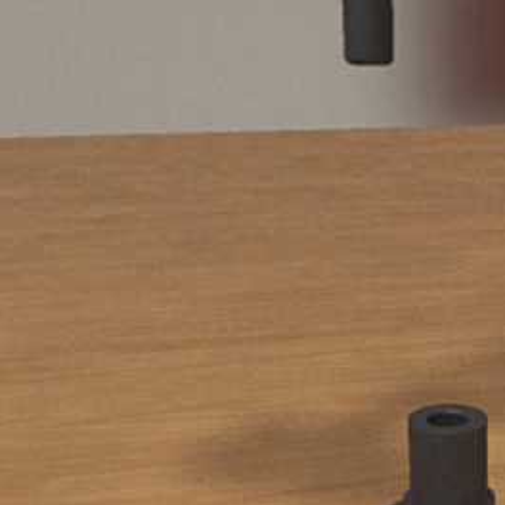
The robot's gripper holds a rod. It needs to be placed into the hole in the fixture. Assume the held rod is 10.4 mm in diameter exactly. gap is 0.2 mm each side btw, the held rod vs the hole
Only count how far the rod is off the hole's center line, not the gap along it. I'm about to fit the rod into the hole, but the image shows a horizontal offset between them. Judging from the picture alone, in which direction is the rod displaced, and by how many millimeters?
Left, 15 mm.
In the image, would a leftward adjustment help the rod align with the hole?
No
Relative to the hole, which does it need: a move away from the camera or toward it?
away
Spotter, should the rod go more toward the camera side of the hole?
No
